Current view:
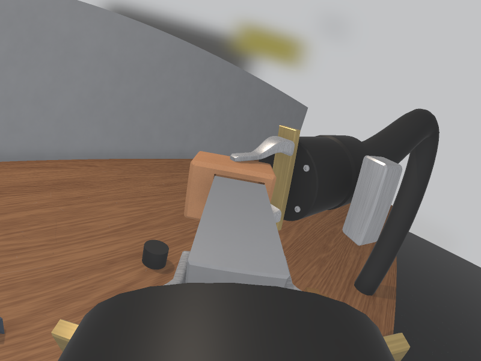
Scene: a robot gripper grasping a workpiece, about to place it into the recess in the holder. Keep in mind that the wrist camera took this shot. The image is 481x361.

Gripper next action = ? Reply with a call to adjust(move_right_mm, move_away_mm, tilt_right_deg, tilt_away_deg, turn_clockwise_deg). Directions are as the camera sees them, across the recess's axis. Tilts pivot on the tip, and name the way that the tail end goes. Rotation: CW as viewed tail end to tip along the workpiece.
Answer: adjust(-0.2, 0.2, 0, 0, 0)
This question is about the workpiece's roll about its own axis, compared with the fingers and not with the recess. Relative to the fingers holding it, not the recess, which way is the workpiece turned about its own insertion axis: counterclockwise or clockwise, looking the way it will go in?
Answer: Clockwise
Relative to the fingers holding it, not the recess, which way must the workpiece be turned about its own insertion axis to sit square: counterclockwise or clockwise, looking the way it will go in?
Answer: Counterclockwise
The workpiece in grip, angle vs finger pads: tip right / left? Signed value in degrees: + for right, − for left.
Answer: 0
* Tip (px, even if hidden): [236, 198]
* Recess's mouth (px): [236, 197]
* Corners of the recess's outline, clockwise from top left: [214, 173], [264, 182], [256, 218], [208, 210]
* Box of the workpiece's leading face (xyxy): [210, 176, 263, 218]
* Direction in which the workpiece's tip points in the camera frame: [0.00, -0.31, 0.95]
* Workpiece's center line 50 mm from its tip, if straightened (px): [234, 242]
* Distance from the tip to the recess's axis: 0.3 mm
